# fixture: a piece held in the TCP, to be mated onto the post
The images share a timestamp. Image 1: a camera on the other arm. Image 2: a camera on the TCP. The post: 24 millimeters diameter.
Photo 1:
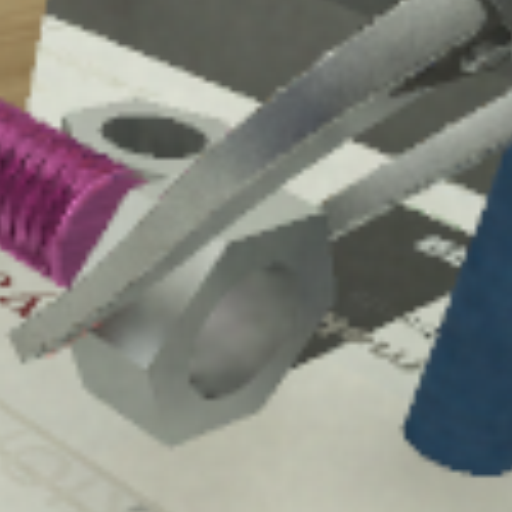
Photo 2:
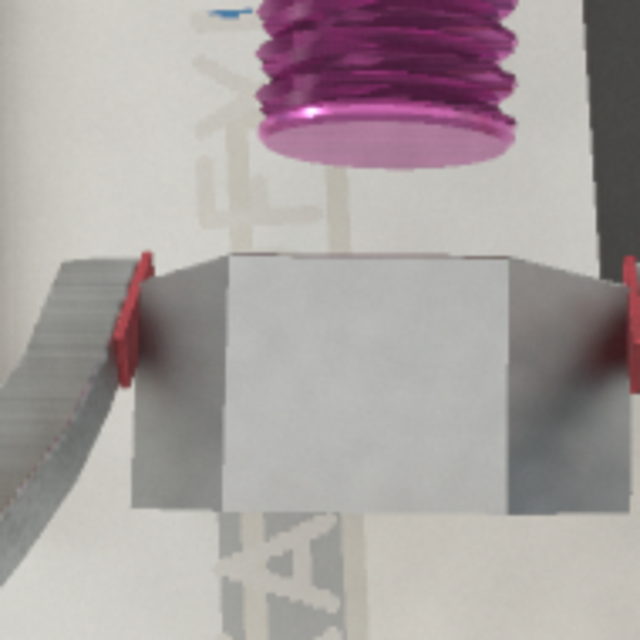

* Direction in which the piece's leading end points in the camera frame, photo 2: [0.01, -0.99, 0.12]
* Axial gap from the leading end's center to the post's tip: 12.0 mm

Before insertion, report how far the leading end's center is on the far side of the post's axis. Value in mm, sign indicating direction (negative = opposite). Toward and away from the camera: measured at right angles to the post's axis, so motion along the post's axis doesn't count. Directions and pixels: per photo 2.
+2.5
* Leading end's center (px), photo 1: (152, 277)
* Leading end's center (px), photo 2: (384, 283)
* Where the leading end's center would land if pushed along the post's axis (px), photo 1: (102, 247)
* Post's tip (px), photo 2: (386, 147)
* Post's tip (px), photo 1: (106, 235)

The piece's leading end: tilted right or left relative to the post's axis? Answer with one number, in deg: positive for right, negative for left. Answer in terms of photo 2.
0
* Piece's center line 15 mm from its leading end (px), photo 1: (219, 317)
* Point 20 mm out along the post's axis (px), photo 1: (191, 285)
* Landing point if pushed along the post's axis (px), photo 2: (386, 152)

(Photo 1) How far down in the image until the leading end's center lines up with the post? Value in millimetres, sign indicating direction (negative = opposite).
-2.1

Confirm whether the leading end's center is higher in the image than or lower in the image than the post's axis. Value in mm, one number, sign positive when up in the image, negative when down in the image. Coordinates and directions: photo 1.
-2.1
